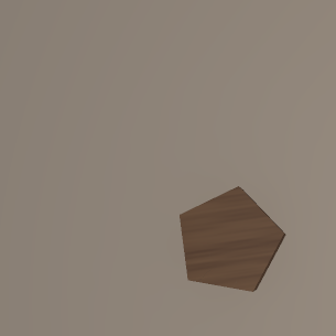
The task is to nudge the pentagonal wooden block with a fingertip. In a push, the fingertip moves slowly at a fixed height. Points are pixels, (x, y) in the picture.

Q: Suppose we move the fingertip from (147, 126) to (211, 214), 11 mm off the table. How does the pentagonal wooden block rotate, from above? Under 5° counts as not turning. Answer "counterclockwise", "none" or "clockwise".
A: none
